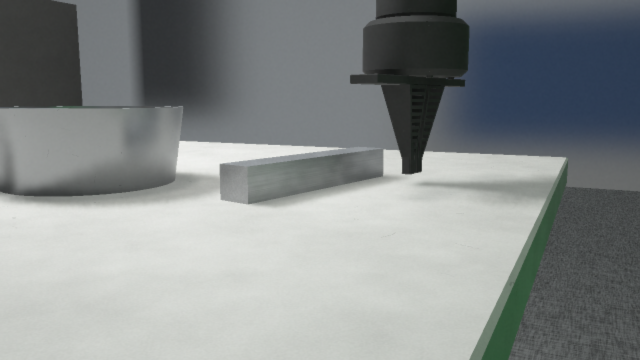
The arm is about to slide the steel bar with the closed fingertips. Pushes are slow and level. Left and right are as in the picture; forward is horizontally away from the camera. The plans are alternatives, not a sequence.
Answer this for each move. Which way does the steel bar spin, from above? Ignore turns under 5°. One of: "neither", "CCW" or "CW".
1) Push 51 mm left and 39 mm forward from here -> CCW
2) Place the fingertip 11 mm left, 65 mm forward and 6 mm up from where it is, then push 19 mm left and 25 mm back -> neither
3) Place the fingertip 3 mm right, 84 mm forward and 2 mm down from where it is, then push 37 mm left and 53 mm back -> neither
